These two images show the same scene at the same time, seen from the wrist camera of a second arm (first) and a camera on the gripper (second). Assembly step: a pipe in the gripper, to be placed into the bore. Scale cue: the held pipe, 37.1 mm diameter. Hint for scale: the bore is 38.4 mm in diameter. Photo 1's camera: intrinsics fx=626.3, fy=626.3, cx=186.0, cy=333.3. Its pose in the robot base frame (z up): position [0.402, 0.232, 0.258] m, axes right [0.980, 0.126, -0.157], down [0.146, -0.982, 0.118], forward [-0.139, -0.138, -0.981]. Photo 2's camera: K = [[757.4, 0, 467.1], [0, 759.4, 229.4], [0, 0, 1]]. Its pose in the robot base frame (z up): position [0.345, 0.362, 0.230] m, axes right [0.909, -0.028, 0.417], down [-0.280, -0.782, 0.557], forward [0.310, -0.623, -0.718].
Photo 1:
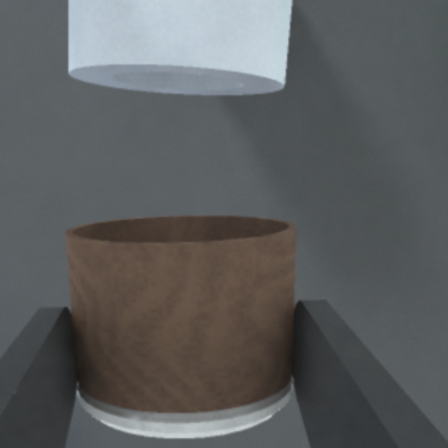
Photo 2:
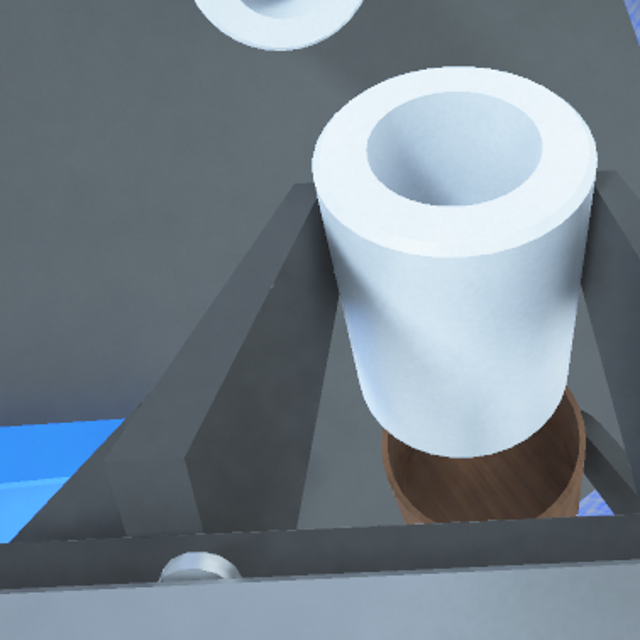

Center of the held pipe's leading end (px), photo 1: (176, 82)
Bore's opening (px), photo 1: (180, 227)
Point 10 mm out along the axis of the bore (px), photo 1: (179, 169)
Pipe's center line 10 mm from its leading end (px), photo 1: (179, 19)
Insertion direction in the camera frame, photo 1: [0.03, 0.96, 0.28]
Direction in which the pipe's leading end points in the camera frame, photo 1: [-0.05, 0.96, 0.26]
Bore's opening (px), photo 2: (482, 435)
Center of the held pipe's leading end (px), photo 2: (463, 360)
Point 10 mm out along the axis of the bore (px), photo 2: (479, 412)
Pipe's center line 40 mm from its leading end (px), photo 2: (456, 198)
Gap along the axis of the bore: 24.7 mm
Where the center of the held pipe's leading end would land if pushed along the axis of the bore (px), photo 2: (472, 421)
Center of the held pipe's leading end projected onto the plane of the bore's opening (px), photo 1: (180, 224)

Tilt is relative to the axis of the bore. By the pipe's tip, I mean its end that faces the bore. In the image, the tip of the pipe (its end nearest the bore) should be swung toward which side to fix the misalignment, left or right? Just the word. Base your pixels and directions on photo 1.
right

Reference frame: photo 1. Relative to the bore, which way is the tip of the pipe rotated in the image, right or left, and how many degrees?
Left, 5 degrees

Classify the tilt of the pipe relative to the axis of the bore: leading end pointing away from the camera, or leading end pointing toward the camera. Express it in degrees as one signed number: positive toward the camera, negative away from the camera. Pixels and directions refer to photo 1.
1

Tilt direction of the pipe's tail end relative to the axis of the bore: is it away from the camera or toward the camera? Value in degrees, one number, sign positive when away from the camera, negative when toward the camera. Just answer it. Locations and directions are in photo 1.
1

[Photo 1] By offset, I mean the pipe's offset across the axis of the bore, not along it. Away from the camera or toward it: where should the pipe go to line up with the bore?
Toward it

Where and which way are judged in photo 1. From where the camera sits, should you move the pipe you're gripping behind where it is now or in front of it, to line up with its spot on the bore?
In front
